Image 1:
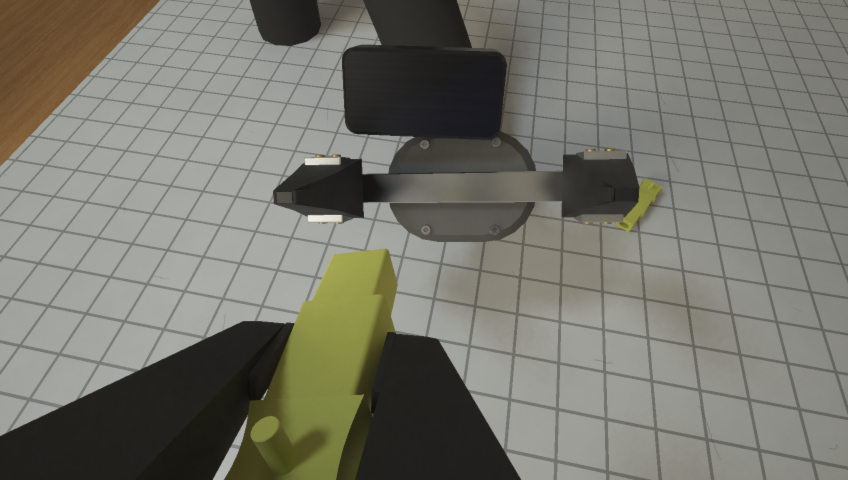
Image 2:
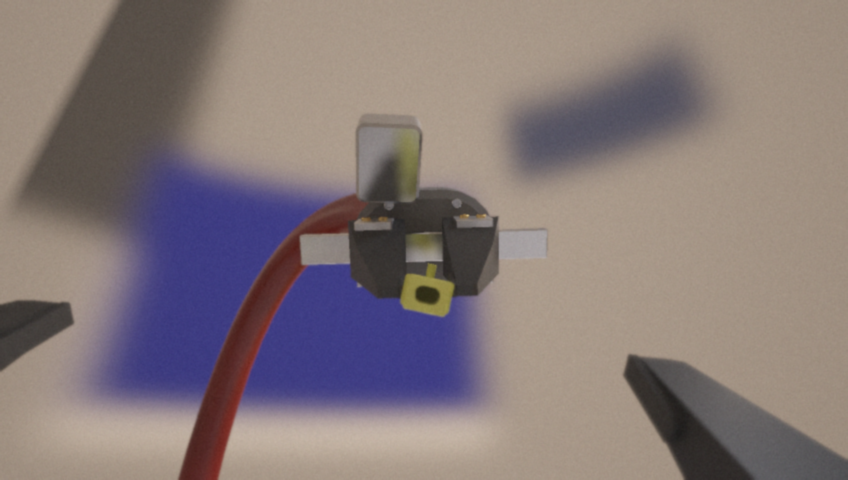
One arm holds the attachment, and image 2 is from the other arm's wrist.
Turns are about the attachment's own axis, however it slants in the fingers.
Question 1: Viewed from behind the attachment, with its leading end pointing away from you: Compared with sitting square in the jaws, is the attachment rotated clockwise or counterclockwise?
counterclockwise
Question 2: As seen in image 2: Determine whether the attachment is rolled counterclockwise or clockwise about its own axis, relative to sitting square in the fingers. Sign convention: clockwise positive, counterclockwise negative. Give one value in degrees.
13.6
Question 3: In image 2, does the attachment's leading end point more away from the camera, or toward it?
toward
